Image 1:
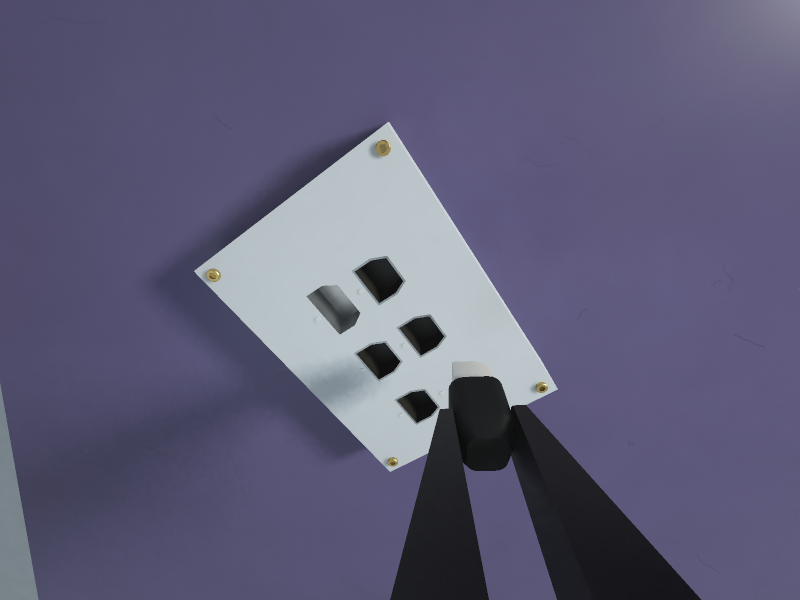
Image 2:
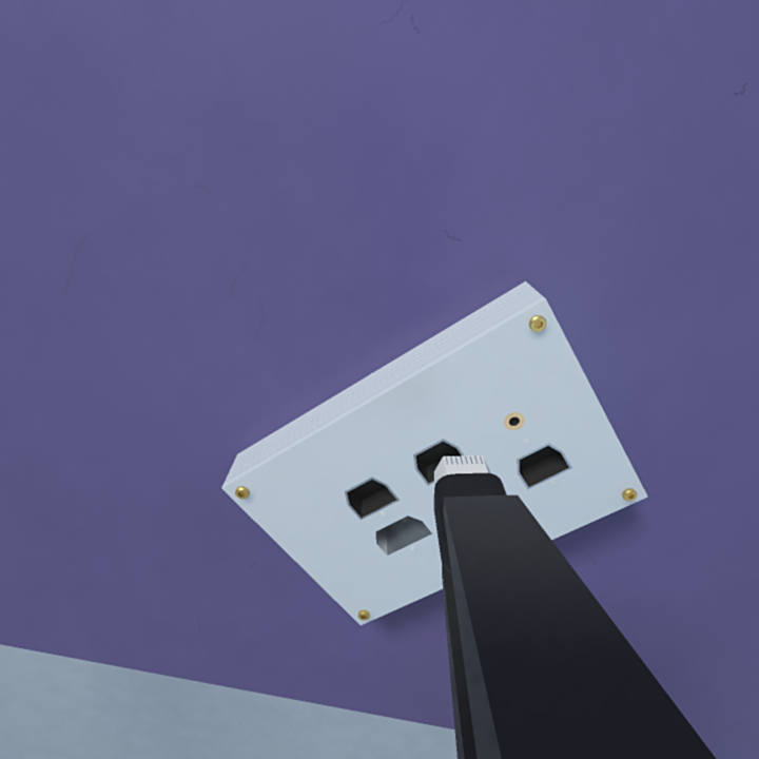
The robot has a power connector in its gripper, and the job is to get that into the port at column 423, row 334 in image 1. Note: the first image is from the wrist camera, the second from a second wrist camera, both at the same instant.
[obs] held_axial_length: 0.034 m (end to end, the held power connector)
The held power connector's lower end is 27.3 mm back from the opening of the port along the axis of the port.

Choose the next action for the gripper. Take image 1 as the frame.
Twist the power connector 31° counterclockwise, as seen from its back end. Move the power connector 14.5 mm left and 5.4 mm to the near side. Then slide it straight in.
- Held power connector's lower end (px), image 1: (470, 379)
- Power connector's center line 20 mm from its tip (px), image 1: (479, 419)
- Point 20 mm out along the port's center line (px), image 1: (426, 362)
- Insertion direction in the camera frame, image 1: [0.01, -0.43, 0.90]
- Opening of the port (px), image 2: (438, 461)
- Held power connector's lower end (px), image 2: (461, 473)
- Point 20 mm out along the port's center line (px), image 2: (445, 498)
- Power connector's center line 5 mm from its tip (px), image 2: (464, 484)
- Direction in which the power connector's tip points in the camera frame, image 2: [0.00, -0.45, 0.89]
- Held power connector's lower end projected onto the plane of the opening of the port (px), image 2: (449, 424)
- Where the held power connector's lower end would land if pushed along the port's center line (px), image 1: (460, 339)
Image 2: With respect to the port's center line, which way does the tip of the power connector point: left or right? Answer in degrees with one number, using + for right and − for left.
1
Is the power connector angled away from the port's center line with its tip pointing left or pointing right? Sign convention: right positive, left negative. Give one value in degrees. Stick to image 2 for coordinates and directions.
1
